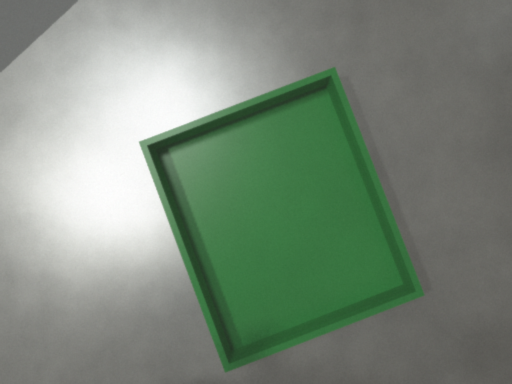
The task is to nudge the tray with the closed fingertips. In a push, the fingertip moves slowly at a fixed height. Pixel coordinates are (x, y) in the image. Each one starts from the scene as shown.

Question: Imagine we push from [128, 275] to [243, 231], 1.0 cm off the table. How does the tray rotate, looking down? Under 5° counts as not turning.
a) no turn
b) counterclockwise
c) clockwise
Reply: a

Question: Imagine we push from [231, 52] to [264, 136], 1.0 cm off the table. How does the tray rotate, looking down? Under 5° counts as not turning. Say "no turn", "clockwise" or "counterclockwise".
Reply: no turn

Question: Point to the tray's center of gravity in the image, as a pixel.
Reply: [278, 216]
